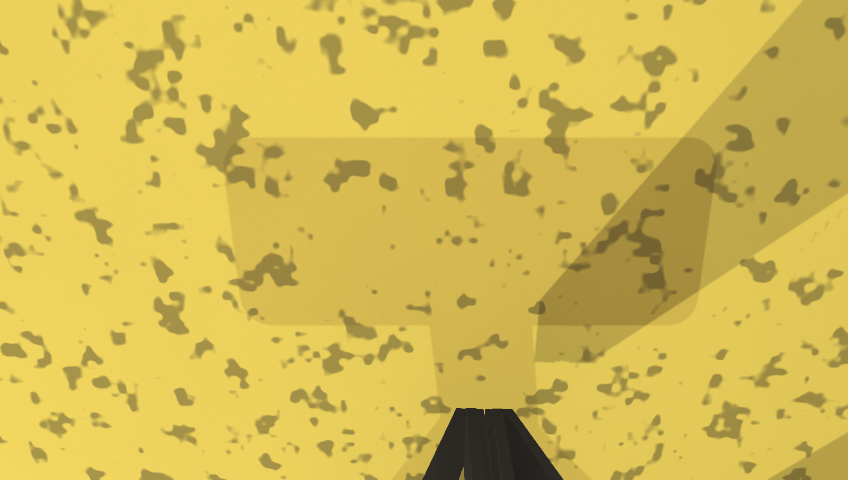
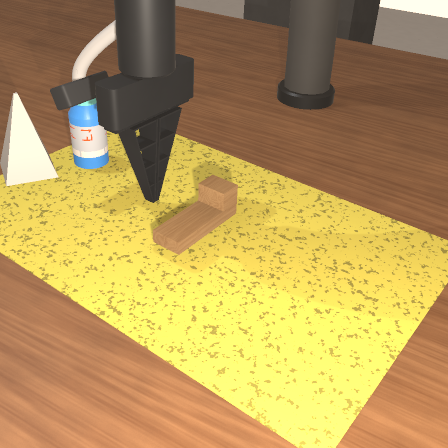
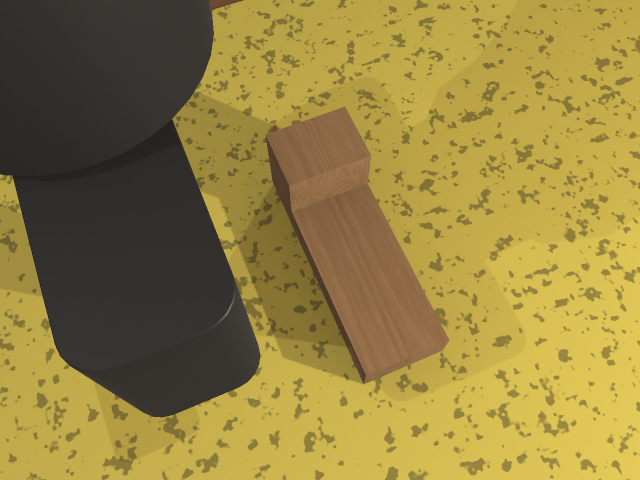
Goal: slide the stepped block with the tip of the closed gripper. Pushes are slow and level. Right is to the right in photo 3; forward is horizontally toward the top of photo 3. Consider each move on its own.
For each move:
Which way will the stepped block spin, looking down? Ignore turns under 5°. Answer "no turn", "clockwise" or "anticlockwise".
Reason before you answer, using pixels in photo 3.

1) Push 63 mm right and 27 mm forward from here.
Center of mass: (343, 228)
Path: (205, 310) to (367, 246)
Looking along the push, its line passes 10 mm right of the center of mass.
Pushing on the right turns it counterclockwise.
Answer: anticlockwise

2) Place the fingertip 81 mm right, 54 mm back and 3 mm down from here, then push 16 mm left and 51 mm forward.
Center of mass: (343, 228)
Path: (425, 459) to (374, 320)
The line of the push goes through the center of mass.
That leaves almost no lever to turn it.
Answer: no turn
